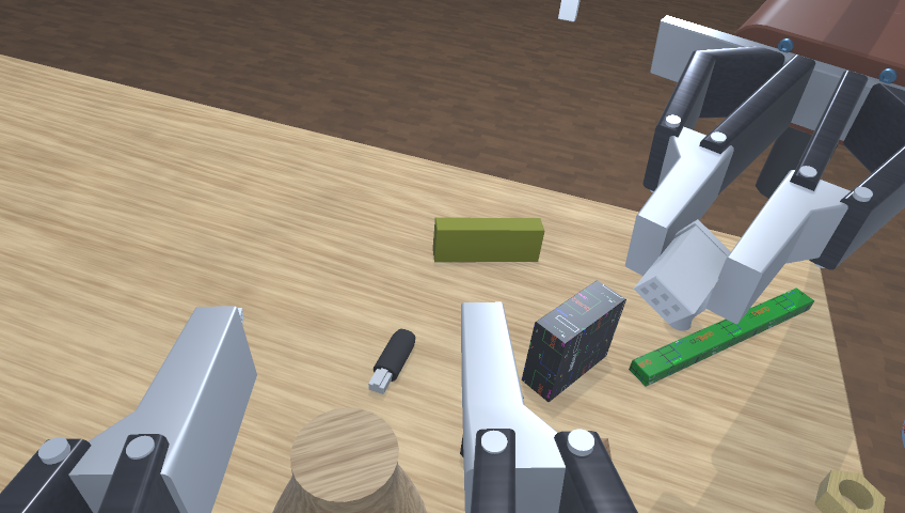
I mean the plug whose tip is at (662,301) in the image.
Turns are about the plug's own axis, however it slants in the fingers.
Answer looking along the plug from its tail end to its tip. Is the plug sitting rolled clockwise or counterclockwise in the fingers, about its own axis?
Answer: Counterclockwise

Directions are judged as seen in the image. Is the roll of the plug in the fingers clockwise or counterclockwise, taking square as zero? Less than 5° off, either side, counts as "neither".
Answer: Clockwise

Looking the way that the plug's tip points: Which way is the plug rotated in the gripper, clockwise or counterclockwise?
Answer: Counterclockwise

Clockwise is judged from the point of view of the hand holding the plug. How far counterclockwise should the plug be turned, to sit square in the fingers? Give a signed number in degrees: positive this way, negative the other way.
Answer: -28
